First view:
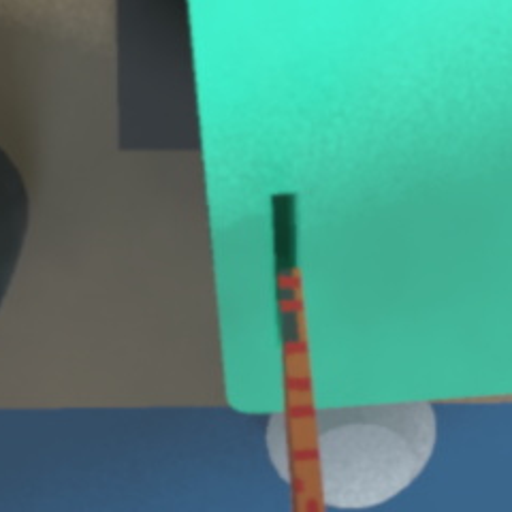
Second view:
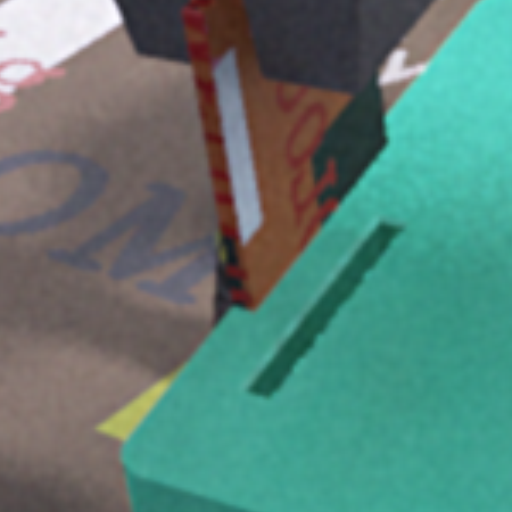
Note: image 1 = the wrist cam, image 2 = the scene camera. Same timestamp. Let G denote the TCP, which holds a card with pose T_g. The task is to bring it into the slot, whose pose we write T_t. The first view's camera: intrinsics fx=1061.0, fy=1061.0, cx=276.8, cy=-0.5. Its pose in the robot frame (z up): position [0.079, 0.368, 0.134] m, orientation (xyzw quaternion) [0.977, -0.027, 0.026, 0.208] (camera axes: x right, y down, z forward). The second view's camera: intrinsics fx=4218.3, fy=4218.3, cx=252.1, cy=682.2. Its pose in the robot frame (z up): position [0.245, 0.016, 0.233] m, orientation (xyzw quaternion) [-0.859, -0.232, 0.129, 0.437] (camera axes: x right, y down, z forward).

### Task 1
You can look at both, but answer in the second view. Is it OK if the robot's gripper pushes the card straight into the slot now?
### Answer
Yes. It's lined up and straight, so push it straight in.
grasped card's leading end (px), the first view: (291, 345)
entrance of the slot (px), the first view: (286, 275)
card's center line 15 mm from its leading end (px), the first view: (304, 487)
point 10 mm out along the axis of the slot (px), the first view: (293, 354)
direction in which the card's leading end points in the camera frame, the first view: [-0.06, -0.59, 0.81]
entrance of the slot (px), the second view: (325, 304)
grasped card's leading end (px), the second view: (312, 225)
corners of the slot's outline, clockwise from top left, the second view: (379, 217), (402, 224), (269, 395), (244, 387)
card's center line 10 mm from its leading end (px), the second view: (299, 136)
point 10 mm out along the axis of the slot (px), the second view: (312, 218)
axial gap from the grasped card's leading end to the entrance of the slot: 9.0 mm
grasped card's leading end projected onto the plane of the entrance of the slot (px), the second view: (324, 303)
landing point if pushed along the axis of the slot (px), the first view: (285, 274)
